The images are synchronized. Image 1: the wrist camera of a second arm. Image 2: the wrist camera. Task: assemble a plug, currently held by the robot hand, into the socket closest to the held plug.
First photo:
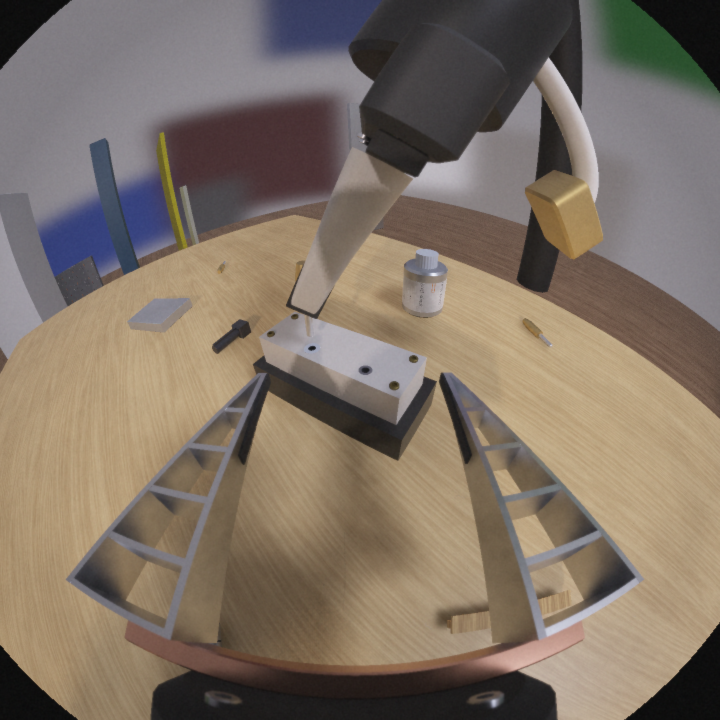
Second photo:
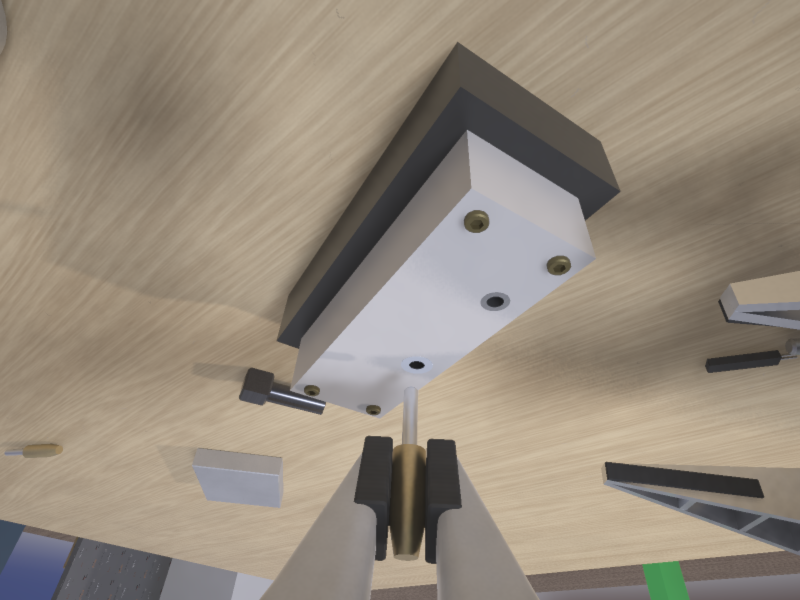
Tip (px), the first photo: (310, 335)
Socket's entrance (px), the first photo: (312, 348)
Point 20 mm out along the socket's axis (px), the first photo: (307, 318)
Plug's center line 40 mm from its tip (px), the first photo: (302, 267)
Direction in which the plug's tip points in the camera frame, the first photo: [0.01, 0.76, 0.65]
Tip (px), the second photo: (411, 389)
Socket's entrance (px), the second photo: (416, 365)
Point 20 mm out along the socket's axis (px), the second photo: (414, 430)
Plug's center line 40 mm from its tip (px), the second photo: (406, 545)
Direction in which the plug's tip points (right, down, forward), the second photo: [0.04, -0.75, 0.66]
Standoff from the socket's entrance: 7.9 mm
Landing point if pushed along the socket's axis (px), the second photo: (412, 365)
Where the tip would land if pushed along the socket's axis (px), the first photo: (312, 346)
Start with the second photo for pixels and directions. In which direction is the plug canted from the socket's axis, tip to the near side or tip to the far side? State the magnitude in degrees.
Far side, 2°
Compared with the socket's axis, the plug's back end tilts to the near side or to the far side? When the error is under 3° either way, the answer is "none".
none
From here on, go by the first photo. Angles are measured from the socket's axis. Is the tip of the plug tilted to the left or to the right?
The tip is tilted to the left.
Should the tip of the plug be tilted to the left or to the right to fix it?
The tip should be tilted to the right.
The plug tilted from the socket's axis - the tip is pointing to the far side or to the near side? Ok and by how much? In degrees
Far side, 1°
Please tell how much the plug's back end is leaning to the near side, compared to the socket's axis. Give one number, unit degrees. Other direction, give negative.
1
